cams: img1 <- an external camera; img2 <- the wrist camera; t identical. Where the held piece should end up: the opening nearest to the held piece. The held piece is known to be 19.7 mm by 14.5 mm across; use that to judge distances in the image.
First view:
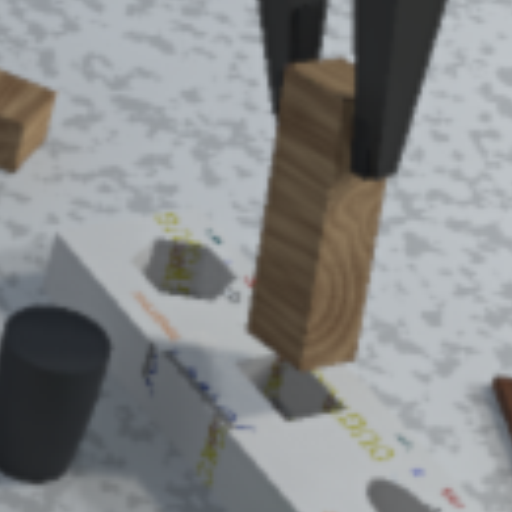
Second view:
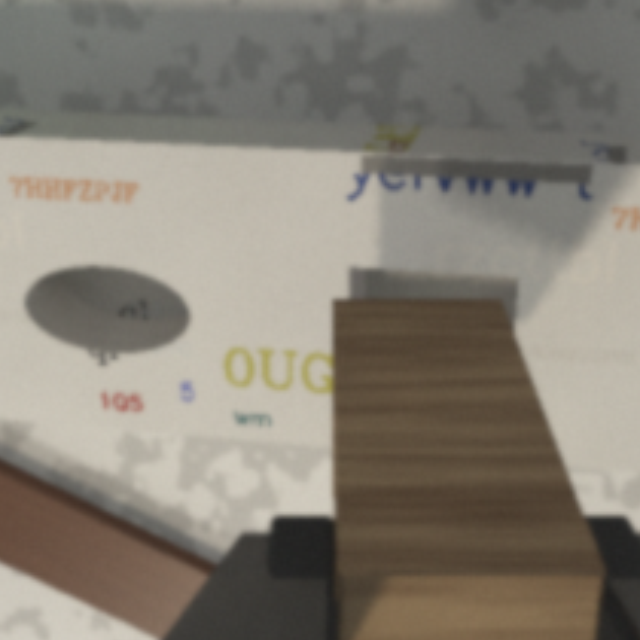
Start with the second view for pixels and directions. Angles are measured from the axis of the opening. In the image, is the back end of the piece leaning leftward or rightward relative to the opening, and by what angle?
Rightward, 11°
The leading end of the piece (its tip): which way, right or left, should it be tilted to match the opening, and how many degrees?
Right, 11°
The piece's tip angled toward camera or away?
away
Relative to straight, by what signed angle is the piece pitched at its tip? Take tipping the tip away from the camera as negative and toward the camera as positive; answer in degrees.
-3°
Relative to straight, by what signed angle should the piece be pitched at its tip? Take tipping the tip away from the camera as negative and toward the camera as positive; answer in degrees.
+3°
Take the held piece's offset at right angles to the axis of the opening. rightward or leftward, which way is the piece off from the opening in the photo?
leftward
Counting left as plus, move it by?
-0.9 mm
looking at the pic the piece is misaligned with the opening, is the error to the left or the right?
to the left
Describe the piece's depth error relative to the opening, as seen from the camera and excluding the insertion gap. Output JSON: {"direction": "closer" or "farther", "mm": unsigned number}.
{"direction": "closer", "mm": 0.9}
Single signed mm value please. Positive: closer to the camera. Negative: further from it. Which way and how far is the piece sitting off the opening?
0.9
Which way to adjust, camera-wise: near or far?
Far.
